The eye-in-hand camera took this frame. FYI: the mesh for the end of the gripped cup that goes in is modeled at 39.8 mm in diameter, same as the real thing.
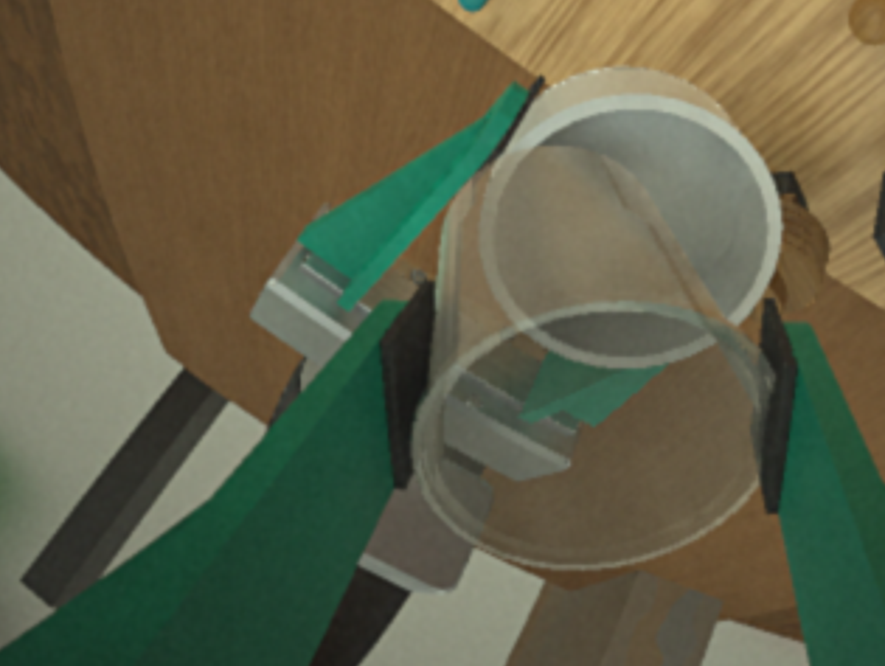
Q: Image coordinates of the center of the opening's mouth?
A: (632, 241)

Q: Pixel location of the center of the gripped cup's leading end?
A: (552, 247)

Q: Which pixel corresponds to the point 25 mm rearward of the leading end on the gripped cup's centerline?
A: (570, 322)

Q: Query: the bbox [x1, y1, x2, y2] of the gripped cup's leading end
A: [441, 145, 660, 337]

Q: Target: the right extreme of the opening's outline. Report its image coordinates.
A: (768, 227)

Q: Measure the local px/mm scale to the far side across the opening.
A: 4.8

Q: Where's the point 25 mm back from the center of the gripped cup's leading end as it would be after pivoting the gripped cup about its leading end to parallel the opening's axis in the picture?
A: (549, 314)

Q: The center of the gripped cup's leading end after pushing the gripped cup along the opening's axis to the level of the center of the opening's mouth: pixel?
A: (552, 237)

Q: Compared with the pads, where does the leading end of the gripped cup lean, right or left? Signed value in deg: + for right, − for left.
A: -13.3

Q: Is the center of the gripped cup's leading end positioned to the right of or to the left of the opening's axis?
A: left

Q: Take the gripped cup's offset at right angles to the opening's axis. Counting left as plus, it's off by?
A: 14.6 mm

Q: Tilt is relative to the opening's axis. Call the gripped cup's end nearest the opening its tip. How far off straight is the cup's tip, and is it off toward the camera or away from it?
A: 4.3°, toward the camera

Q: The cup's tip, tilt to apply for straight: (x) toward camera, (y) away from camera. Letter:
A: y

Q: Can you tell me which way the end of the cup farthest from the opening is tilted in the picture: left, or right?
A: Right

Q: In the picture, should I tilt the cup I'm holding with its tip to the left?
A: No

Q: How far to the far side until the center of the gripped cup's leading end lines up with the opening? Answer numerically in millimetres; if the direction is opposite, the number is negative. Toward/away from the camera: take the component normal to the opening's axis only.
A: 2.0

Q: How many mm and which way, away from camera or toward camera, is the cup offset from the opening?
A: 2.0 mm toward the camera.
